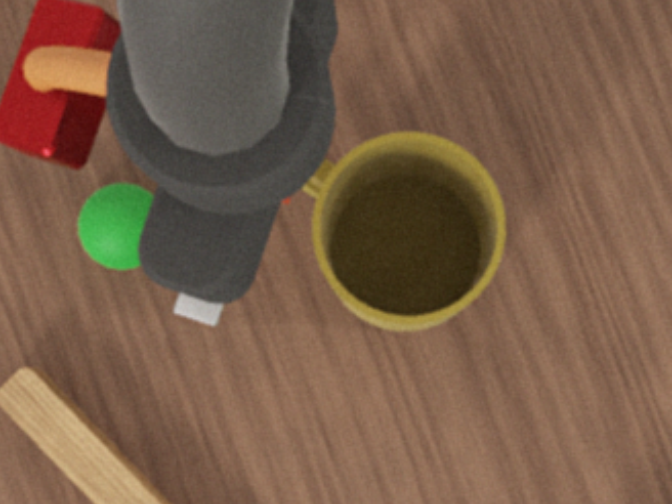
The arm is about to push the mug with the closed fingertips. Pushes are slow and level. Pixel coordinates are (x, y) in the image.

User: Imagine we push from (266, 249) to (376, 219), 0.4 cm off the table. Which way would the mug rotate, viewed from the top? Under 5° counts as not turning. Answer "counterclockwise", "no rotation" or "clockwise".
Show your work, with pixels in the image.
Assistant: In the image, it goes mostly right.
The center of mass is at (396, 234). Projected to the push's height, it's at (395, 242).
The push's line passes above the center of mass.
Pushing right, above the center of mass, turns it clockwise.
Answer: clockwise
